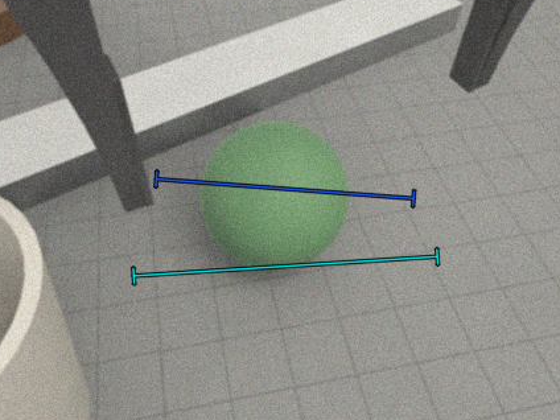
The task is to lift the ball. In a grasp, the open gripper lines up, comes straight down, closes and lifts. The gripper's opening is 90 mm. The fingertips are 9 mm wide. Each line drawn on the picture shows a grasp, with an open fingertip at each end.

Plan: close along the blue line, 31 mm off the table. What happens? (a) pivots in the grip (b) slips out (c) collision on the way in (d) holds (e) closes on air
d
